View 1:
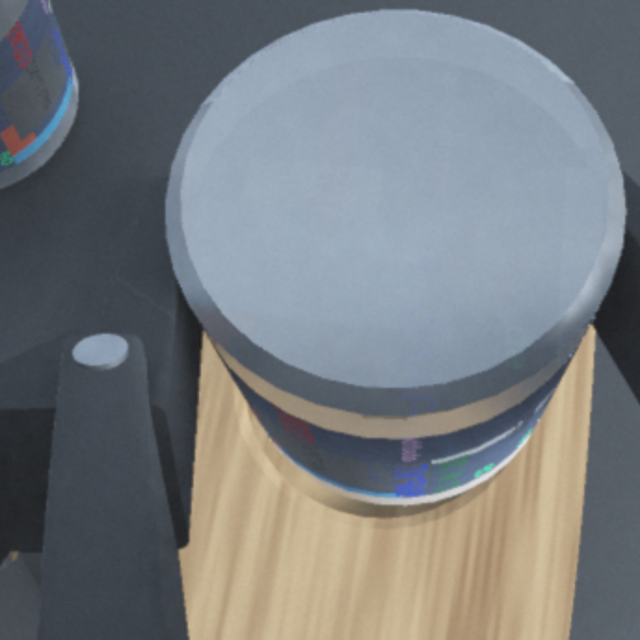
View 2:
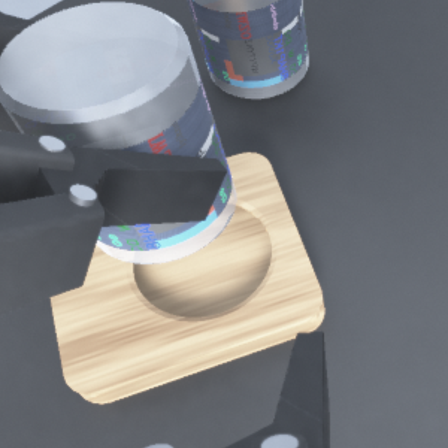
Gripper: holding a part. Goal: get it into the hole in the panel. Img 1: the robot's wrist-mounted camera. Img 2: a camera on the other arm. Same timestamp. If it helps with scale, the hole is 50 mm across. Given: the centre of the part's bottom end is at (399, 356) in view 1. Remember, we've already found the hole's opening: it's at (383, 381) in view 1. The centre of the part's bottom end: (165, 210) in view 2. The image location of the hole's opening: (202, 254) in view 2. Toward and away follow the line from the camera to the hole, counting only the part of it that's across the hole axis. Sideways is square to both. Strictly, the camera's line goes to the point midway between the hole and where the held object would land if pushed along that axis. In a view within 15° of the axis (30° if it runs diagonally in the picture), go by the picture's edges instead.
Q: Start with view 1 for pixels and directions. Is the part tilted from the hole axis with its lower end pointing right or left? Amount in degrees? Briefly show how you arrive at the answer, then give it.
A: Lower end at (399, 356)
50 mm back along its center line: (394, 196)
If it were straight, that would be at (445, 207)
The difference has a component of 51.9 px left
At about 10.09 px/mm, that's 51.9 / 10.09 = 5.1 mm
Its rear end leans asin(5.1 / 50) = 6° that way, so its lower end points right
=> Right, 6°

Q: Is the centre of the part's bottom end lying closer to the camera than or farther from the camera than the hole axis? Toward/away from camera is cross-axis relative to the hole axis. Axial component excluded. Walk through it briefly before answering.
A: View 1: lower end at (399, 356), hole at (383, 381)
View 2: lower end at (165, 210), hole at (202, 254)
Let g be the gap along the axis, d the offset away from view 1's camera, and s the offset to the right in view 1
s ≈ 1.4 mm
In view 1 it looks 4.2 mm out along the axis: 0.28 g + 0.96 d - 0.01 s = 4.2
In view 2 it looks 16.9 mm out along the axis: 0.59 g - 0.21 d - 0.78 s = 16.9
Solving: g = 29.0 mm, d = -4.1 mm
=> Closer
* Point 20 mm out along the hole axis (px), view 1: (392, 348)
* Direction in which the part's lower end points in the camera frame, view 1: [0.08, 0.51, 0.86]
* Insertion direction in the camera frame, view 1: [-0.02, 0.49, 0.87]
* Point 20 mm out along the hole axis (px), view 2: (185, 221)
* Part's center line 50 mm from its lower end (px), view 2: (95, 65)
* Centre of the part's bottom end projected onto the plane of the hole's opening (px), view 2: (191, 259)
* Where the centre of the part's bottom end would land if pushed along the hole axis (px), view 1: (384, 403)
